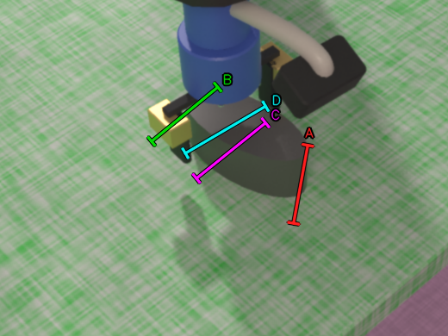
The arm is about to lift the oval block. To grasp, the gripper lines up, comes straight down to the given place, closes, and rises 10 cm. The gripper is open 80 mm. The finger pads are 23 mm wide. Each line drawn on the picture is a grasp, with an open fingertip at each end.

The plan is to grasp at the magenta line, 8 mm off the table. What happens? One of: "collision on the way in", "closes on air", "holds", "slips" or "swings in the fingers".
holds
